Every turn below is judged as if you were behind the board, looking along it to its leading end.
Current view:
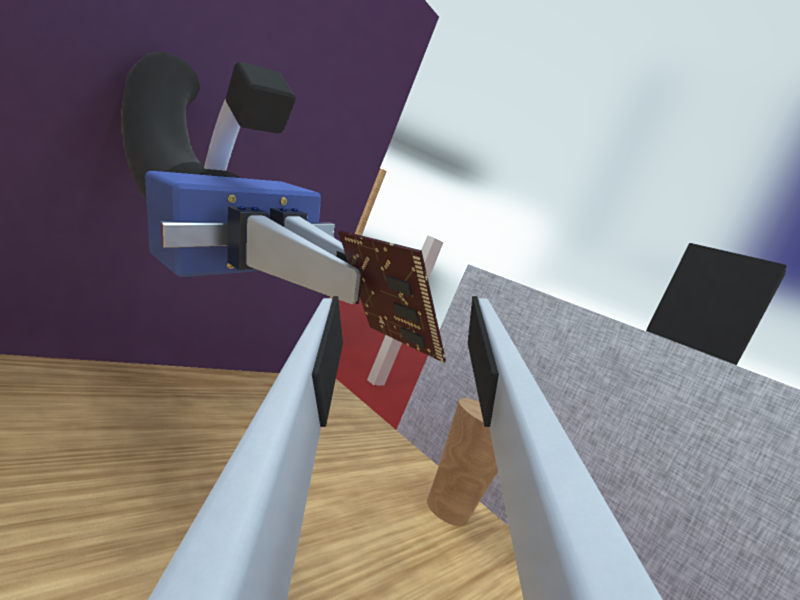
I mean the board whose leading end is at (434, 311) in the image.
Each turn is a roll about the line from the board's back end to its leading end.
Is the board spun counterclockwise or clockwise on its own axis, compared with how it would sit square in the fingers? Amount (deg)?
clockwise, 25°
